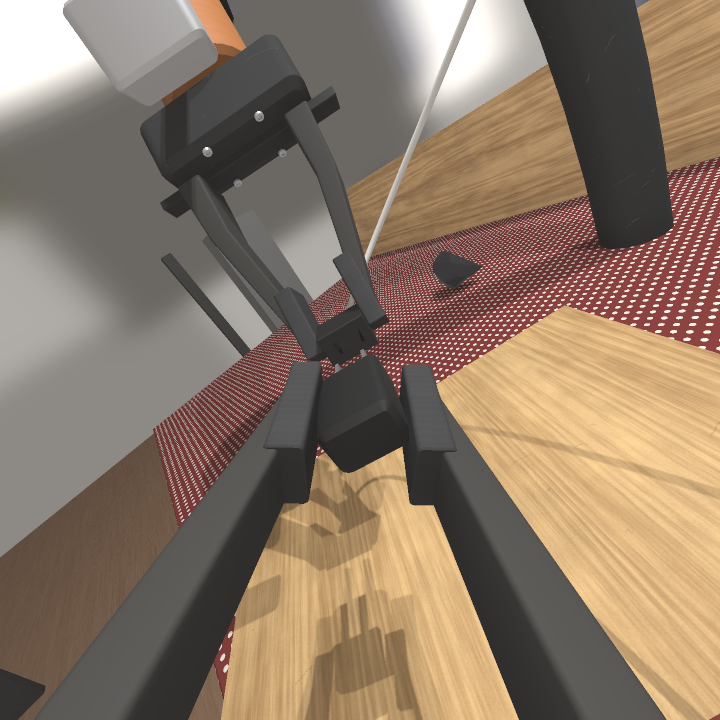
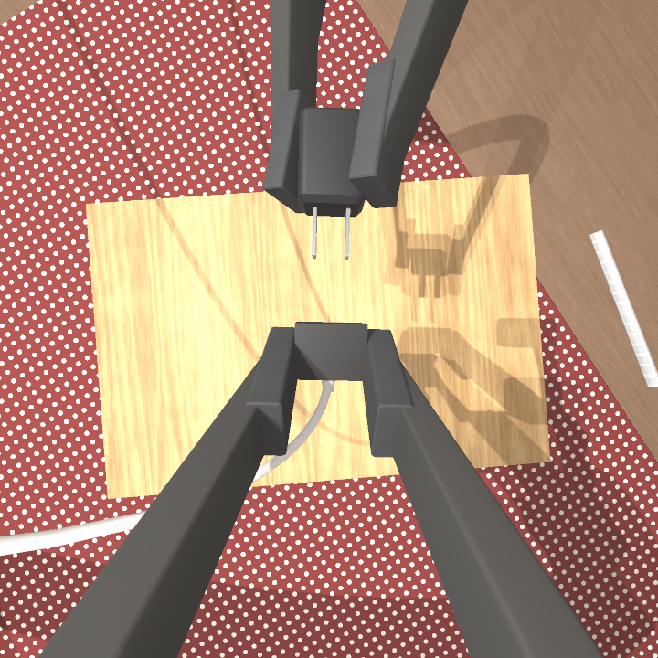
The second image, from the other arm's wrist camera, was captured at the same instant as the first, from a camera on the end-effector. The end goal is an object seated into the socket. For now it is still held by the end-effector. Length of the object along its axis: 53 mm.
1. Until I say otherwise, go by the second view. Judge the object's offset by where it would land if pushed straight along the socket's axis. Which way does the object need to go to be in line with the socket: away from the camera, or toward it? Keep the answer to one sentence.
It needs to go away from the camera.
